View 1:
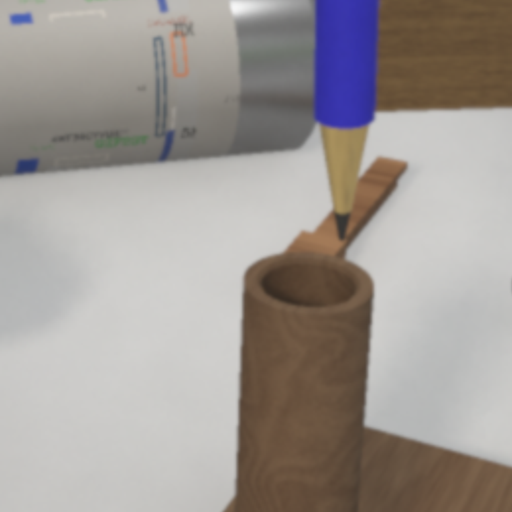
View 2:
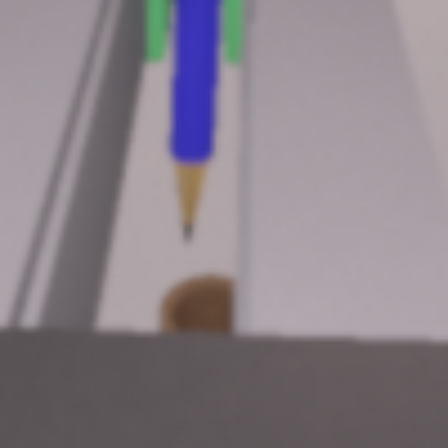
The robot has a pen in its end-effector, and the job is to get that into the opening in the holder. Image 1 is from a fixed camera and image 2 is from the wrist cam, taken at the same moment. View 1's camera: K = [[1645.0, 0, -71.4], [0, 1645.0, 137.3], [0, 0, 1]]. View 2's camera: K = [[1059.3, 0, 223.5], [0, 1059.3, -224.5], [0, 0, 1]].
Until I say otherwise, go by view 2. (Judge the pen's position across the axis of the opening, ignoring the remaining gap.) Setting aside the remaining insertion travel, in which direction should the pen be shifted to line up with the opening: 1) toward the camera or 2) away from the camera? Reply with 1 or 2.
1
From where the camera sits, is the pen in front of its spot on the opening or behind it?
behind
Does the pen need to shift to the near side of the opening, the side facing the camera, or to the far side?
near
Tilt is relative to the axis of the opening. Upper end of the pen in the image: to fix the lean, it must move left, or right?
left
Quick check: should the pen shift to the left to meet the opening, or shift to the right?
It should shift to the right.
